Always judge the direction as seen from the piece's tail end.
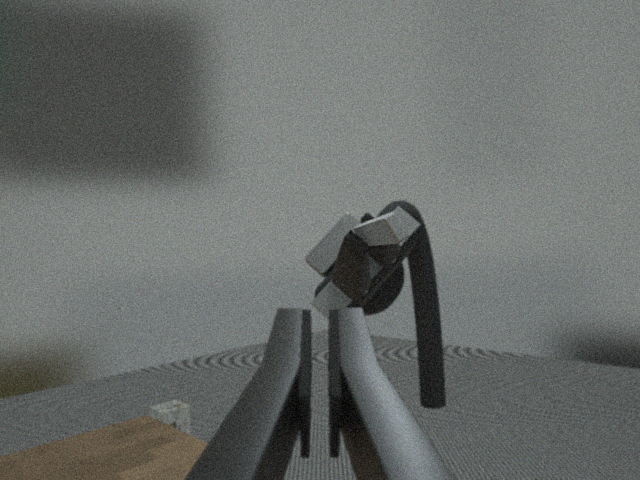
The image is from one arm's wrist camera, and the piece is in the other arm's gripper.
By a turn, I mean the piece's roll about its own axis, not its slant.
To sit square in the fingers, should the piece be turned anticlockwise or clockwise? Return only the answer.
Clockwise

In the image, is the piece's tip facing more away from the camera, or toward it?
Toward
